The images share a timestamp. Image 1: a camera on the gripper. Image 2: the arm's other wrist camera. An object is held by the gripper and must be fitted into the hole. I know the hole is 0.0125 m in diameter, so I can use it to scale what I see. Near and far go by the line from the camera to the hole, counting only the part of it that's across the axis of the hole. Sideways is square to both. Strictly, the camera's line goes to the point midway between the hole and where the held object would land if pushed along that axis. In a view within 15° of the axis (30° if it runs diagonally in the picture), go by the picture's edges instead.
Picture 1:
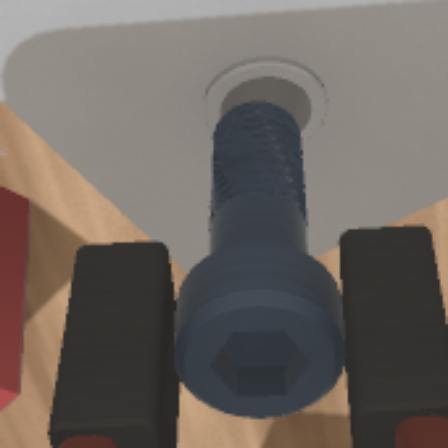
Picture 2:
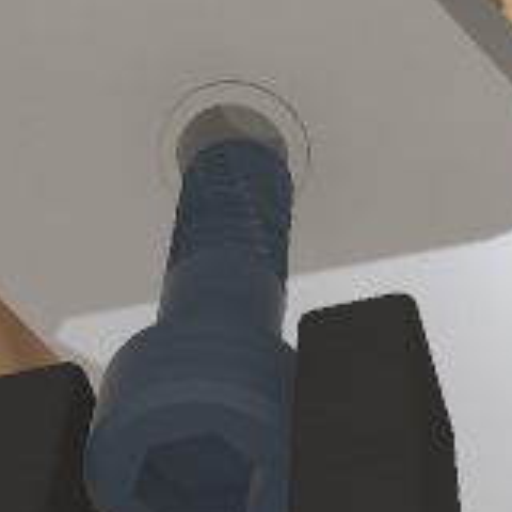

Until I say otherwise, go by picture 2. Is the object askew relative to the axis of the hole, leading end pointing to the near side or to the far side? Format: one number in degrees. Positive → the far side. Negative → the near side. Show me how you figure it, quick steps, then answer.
Leading end at [238, 183]
30 mm back along its center line: [214, 364]
If it were straight, that would be at [182, 308]
The difference has a component of 41.4 px to the far side
At about 10.41 px/mm, that's 41.4 / 10.41 = 4.0 mm
Its rear end leans asin(4.0 / 30) = 8° that way, so its leading end points to the near side
So: -8

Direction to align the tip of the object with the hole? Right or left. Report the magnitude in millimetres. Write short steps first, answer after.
Leading end at [238, 183], hole at [232, 157]
Gap along the axis ≈ 5.9 mm
Pushed straight in, it lands at [247, 163]
Its miss has a component of 15.9 px right
Scale that way ≈ 9.07 px/mm
Offset = 15.9 / 9.07 = 1.8 mm
So: left, 1.8 mm

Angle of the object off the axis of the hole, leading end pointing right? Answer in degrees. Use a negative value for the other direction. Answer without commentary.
-9
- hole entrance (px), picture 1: [266, 111]
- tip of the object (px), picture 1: [257, 137]
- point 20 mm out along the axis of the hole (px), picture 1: [276, 220]
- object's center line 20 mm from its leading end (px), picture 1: [258, 227]
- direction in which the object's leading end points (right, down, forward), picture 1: [-0.03, -0.65, 0.76]
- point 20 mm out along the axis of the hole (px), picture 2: [197, 229]
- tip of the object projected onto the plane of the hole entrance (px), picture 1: [254, 107]

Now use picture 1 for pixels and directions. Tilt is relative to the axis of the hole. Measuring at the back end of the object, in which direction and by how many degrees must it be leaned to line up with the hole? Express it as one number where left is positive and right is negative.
-2°

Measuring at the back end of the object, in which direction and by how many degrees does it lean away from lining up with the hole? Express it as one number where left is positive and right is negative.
+2°

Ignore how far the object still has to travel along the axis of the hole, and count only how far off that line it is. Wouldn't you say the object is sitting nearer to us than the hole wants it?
Yes

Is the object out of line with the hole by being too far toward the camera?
Yes
